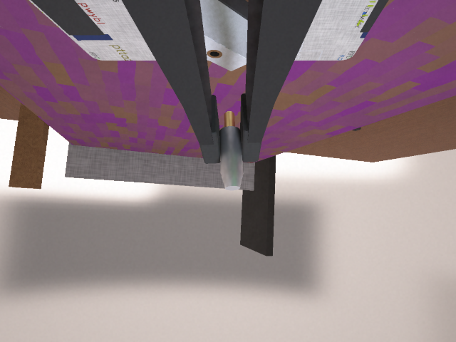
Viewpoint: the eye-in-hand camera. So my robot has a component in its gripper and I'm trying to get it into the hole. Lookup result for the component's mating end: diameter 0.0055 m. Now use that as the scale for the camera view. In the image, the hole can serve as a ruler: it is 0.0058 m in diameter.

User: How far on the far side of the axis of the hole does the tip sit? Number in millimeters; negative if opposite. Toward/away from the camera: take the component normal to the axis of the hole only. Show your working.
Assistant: Tip at (229, 113), hole at (214, 54)
Gap along the axis ≈ 40.6 mm
Pushed straight in, it lands at (233, 40)
Its miss has a component of 15.2 px closer to the camera
Scale that way ≈ 0.98 px/mm
Offset = 15.2 / 0.98 = 15.5 mm
Answer: -15.5

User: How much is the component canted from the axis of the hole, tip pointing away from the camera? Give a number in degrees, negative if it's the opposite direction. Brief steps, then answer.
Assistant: If it were straight, the component would be seen about 71° from end-on
It's seen about 57° from end-on
Its tail end leans 71 - 57 = 14° closer to the camera, so its tip points farther from the camera
Answer: 14
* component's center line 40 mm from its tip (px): (232, 185)
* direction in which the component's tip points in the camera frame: [-0.04, -0.93, 0.37]
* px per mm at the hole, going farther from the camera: 0.9
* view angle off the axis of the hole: 61°
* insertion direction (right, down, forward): [0.05, -0.99, 0.12]
